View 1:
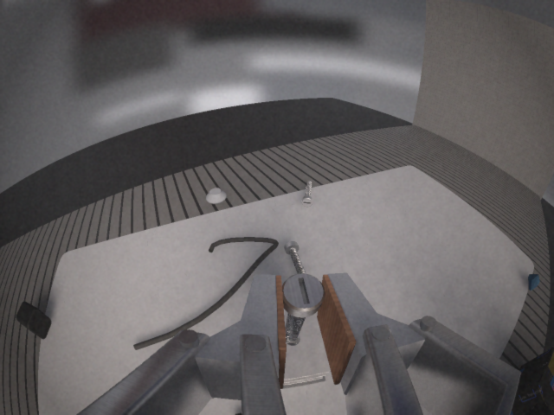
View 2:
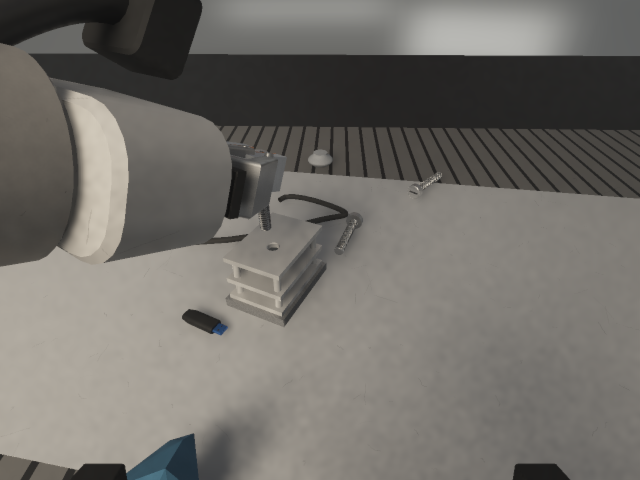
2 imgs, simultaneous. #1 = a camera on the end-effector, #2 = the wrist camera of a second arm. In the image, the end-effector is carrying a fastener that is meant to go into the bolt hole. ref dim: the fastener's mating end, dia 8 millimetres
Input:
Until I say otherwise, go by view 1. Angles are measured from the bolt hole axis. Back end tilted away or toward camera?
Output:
toward

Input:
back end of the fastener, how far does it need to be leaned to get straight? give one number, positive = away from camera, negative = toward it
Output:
+2°

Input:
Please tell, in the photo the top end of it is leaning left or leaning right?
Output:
right

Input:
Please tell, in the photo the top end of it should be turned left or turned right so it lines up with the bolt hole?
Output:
left

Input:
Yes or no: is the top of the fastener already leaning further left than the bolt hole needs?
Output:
no

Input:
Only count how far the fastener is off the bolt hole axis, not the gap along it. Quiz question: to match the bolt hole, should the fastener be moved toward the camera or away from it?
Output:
Away from it

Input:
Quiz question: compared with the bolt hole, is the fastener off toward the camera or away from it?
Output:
Toward it

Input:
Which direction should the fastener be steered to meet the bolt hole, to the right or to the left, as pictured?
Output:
It should be steered to the right.
